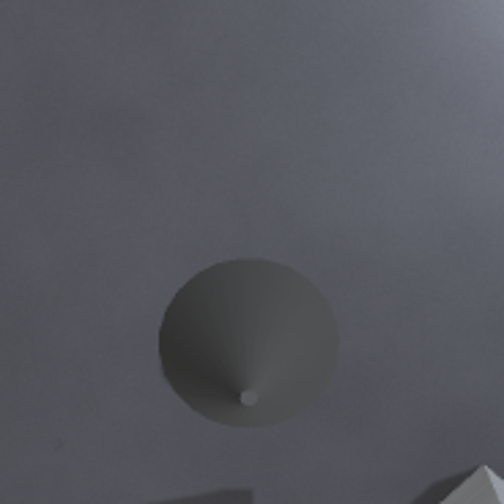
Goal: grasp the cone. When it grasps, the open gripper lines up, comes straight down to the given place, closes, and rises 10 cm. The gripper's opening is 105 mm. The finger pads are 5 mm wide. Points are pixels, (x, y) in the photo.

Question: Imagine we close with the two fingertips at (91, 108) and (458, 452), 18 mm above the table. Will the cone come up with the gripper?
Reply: No.
